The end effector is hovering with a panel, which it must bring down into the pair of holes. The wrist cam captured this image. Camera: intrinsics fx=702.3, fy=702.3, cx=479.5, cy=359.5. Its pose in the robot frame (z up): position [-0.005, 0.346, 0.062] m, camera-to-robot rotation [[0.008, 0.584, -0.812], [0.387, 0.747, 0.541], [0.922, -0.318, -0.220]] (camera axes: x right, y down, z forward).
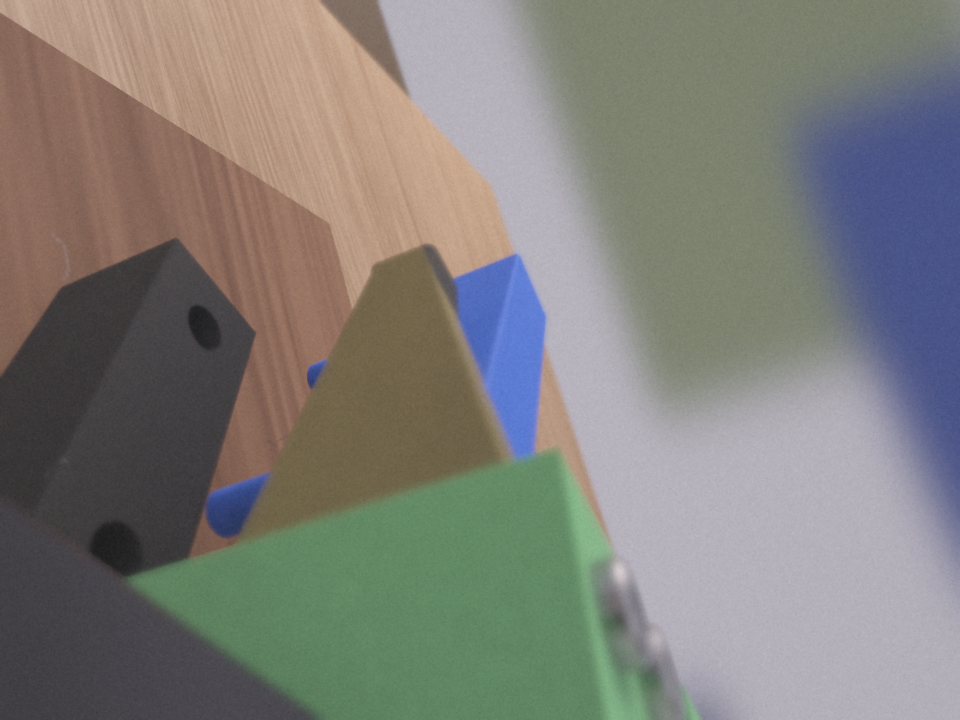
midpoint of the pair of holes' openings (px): [168, 422]
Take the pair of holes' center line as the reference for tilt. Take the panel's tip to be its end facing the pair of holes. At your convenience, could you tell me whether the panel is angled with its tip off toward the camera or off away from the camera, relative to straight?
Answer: Away
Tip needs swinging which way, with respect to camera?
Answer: Toward the camera.
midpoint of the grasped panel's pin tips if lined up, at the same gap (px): [175, 420]
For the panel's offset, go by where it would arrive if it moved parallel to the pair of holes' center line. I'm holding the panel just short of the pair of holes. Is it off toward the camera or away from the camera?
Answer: It's off away from the camera.
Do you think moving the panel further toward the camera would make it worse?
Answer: No
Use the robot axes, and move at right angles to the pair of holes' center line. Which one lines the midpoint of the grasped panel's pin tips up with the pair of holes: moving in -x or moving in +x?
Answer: +x
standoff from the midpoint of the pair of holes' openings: 1.1 mm
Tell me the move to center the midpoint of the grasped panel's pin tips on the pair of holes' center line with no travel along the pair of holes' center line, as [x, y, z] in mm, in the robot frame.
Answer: [12.5, -15.3, 0.0]
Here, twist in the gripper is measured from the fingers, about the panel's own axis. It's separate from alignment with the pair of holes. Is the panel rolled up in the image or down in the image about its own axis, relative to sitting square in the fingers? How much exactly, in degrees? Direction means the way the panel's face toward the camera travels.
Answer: up, 19 degrees
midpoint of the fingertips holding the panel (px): [456, 347]
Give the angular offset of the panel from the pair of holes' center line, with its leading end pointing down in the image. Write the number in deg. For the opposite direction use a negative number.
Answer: 1
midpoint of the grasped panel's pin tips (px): [274, 438]
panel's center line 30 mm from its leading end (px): [468, 369]
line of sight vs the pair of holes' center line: 53 degrees
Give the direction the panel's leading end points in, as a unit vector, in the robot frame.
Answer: [-0.04, 0.04, -1.00]
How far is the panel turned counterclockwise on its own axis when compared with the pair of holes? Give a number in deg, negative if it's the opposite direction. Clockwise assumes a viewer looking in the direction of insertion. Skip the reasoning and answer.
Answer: -19
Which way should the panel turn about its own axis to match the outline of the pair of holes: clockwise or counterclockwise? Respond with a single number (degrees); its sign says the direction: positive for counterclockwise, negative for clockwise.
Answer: 19
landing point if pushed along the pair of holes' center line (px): [268, 440]
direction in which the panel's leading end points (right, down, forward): [-0.91, 0.32, 0.27]
